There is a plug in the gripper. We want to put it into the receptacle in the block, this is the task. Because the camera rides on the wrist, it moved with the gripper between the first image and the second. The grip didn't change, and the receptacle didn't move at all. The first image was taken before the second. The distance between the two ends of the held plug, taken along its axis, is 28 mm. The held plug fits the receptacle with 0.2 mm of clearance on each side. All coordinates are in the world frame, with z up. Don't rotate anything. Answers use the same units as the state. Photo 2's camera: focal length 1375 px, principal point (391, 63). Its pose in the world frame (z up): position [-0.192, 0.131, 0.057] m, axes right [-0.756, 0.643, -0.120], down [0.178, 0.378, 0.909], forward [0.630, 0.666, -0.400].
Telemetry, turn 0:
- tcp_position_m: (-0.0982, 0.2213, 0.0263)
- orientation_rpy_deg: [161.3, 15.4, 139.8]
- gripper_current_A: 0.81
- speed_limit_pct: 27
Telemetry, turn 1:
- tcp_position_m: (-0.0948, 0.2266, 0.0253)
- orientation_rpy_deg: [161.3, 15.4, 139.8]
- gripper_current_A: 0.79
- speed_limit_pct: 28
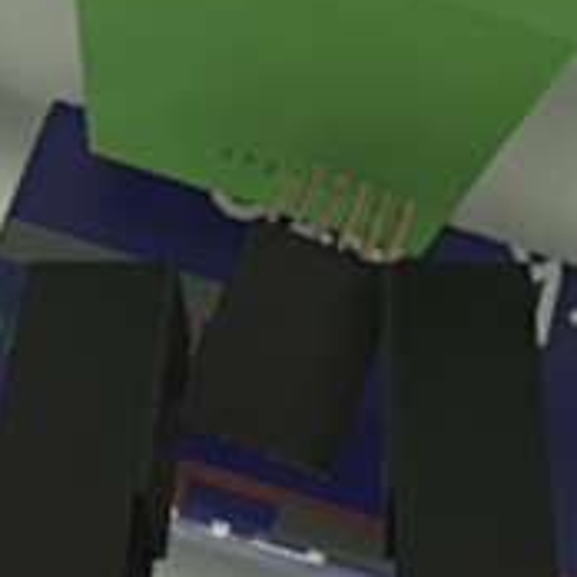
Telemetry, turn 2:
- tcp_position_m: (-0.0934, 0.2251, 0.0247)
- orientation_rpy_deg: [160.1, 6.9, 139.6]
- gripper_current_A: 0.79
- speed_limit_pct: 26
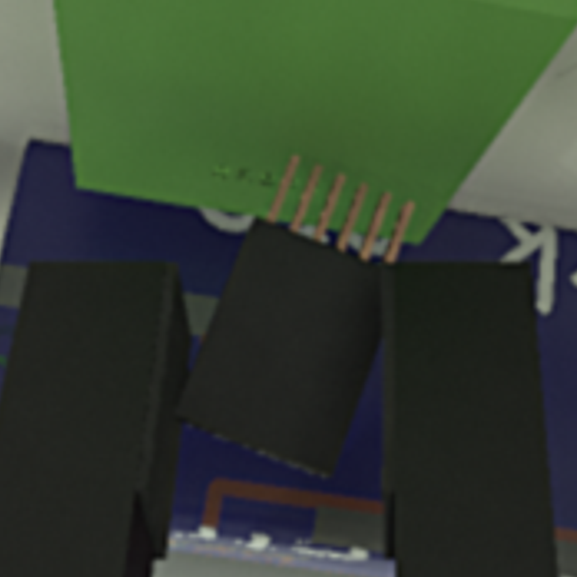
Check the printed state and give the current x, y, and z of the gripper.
(-0.0934, 0.2251, 0.0247)
